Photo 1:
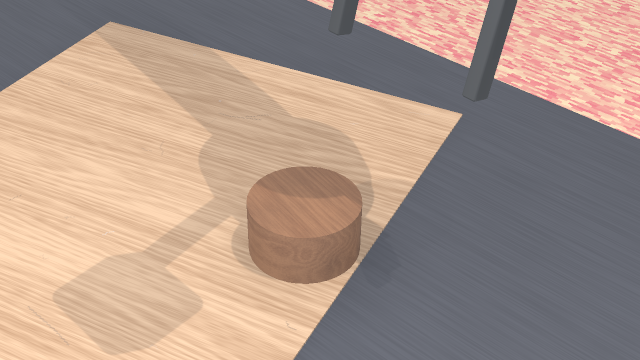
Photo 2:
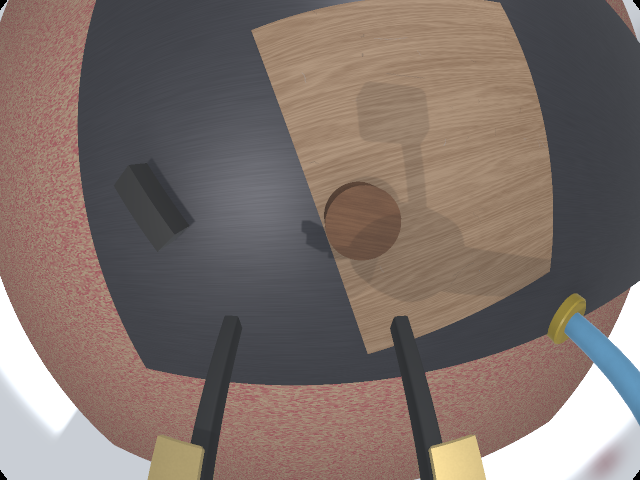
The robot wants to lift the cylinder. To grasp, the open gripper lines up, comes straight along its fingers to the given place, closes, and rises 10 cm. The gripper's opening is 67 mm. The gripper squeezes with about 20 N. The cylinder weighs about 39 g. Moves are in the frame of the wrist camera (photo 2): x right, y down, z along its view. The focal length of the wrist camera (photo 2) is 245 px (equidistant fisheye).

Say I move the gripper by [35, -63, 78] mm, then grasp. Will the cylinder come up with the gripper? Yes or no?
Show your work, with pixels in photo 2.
Open fingertips: [320, 203] and [406, 205]
Their height above the table: 12 mm
Way in: clear.
The fingers overlap it by 18 mm from their tips.
Width at the pads: 53 mm
Once gripped, the pads press on it about 5° from head-on.
Weight: about 39 g
Center of mass: [360, 219]
The pads can hold that.
Answer: Yes
